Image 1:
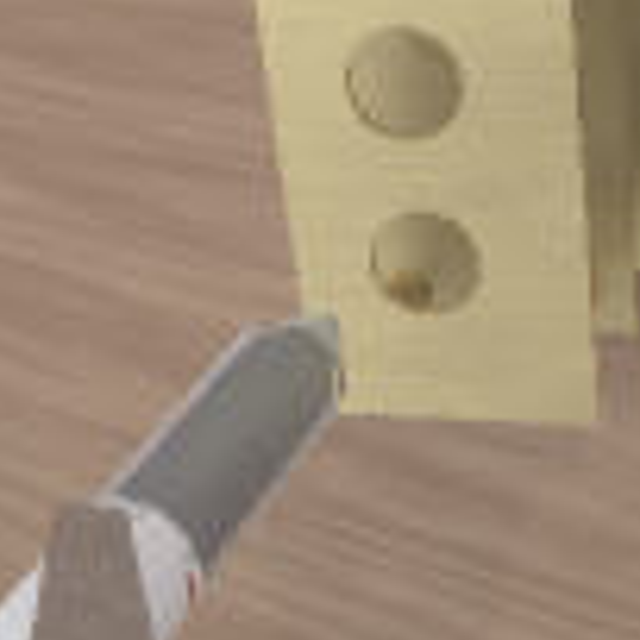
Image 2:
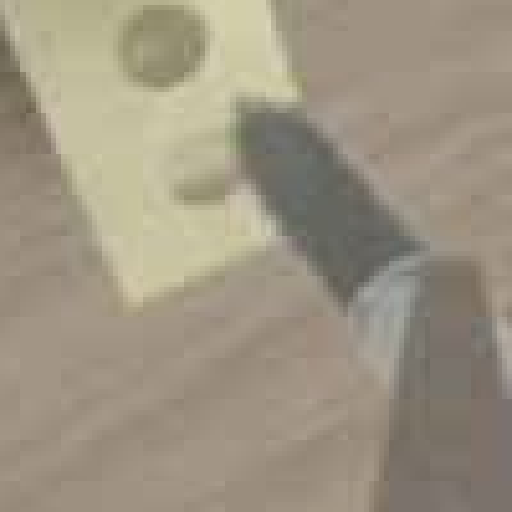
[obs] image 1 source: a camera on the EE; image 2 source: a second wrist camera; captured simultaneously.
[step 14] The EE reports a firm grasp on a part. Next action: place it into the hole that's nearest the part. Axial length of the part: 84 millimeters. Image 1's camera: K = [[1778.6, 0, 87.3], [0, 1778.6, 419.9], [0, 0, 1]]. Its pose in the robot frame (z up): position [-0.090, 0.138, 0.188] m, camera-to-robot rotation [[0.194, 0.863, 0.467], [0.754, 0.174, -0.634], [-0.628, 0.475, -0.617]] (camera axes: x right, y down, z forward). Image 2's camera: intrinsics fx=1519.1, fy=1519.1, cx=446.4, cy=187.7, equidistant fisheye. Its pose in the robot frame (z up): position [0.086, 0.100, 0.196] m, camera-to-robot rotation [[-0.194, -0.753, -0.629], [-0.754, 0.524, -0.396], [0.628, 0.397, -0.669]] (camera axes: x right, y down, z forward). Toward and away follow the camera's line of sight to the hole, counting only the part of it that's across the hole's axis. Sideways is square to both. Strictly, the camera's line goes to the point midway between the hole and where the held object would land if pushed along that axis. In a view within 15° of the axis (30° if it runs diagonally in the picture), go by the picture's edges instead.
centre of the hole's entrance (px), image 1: (424, 263)
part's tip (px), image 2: (243, 106)
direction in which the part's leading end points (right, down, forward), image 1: [0.47, -0.49, 0.73]
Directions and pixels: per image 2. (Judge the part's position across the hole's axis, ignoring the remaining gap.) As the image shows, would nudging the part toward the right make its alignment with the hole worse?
Yes
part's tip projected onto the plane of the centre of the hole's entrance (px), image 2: (200, 41)
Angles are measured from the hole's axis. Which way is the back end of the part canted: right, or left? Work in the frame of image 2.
It's canted right.
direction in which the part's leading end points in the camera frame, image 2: [-0.47, -0.50, 0.73]
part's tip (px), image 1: (327, 325)
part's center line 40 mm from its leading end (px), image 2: (396, 296)
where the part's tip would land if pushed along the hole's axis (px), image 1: (379, 250)
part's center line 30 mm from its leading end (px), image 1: (198, 484)
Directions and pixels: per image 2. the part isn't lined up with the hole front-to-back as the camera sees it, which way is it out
back, away from the camera
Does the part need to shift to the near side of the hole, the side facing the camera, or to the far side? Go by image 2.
near
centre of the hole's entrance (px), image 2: (162, 46)
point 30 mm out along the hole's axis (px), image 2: (237, 167)
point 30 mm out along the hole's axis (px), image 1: (333, 405)
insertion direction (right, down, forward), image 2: [-0.42, -0.51, 0.75]
